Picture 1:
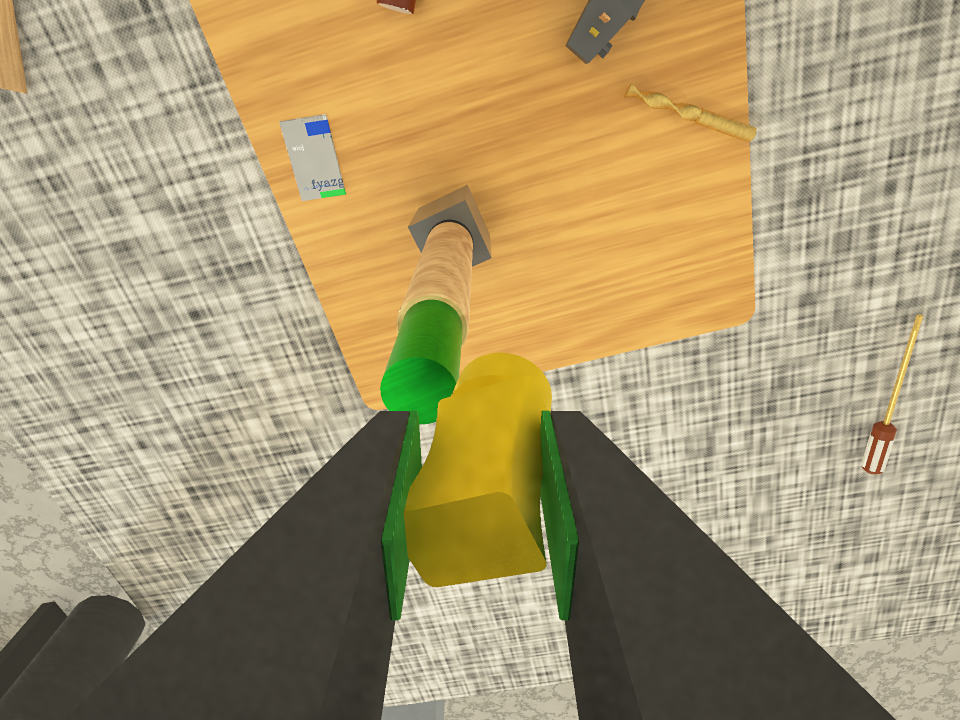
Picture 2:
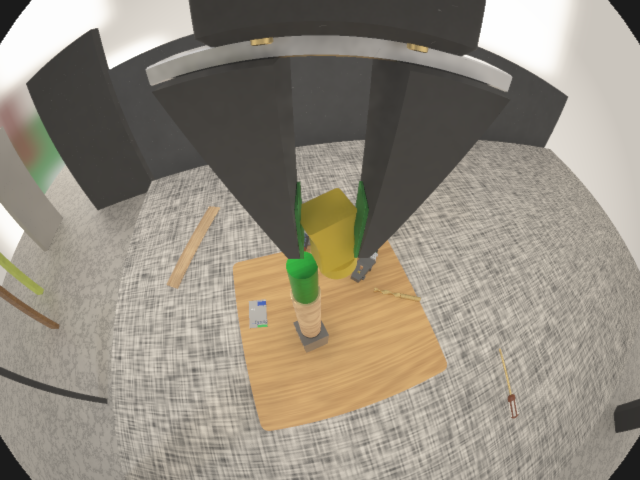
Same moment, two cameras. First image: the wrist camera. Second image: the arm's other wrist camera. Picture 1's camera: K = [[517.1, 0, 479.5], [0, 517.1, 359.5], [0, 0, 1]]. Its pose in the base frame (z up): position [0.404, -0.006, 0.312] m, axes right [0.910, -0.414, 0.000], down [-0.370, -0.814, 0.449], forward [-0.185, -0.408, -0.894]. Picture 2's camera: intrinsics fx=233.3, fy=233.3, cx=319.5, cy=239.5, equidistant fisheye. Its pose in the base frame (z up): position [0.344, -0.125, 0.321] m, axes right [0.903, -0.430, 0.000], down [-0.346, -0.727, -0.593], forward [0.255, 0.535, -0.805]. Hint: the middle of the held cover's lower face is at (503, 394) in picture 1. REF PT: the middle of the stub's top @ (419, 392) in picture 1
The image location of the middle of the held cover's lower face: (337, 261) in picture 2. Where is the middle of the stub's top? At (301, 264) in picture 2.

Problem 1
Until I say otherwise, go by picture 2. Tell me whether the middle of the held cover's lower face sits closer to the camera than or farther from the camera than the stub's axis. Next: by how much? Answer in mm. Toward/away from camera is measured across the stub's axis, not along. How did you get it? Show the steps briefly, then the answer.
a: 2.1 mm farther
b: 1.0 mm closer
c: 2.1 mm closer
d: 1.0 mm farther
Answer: Picture 2: leading end at (337, 261), stub at (301, 264)
Picture 1: leading end at (503, 394), stub at (419, 392)
Let g be the gap along the axis, d the offset away from picture 2's camera, and s the offset to the right in picture 2
s ≈ 20.8 mm
In picture 2 it looks -0.7 mm out along the axis: 0.51 g + 0.85 d - 0.13 s = -0.7
In picture 1 it looks -3.4 mm out along the axis: 0.51 g - 0.84 d - 0.18 s = -3.4
Solving: g = 2.3 mm, d = 1.0 mm
Answer: d
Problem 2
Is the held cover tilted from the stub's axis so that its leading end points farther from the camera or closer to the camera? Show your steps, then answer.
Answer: If it were straight, the held cover would be seen about 31° from end-on
It's seen about 29° from end-on
Its back end leans 31 - 29 = 2° closer to the camera, so its leading end points farther from the camera
Answer: farther
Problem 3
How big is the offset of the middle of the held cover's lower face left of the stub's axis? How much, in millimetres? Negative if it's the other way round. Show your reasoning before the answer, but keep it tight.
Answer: Leading end at (337, 261), stub at (301, 264)
Gap along the axis ≈ 2.2 mm
Pushed straight on, it lands at (337, 263)
Its miss has a component of 35.2 px right
Scale that way ≈ 1.69 px/mm
Offset = 35.2 / 1.69 = 20.8 mm
Answer: -20.8
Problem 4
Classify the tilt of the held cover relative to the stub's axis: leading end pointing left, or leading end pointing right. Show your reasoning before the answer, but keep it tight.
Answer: Leading end at (337, 261)
30 mm back along its center line: (330, 231)
If it were straight, that would be at (341, 229)
The difference has a component of 11.1 px left
At about 2.08 px/mm, that's 11.1 / 2.08 = 5.3 mm
Its back end leans asin(5.3 / 30) = 10° that way, so its leading end points right
Answer: right
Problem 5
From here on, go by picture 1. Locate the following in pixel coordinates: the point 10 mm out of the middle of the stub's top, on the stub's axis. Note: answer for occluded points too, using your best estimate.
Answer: (414, 414)
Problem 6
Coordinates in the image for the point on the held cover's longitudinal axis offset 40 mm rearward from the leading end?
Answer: (472, 515)
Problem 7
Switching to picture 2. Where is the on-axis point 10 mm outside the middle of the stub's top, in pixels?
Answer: (300, 255)
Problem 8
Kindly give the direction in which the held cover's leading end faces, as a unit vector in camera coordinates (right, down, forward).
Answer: [0.18, 0.55, 0.82]
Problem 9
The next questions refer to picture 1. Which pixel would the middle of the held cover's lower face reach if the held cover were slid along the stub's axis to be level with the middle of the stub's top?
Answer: (503, 389)
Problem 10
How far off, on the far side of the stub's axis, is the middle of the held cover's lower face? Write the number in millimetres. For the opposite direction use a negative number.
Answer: -2.1
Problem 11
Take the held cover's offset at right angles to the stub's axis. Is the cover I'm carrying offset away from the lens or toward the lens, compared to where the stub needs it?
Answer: It's offset toward the lens.
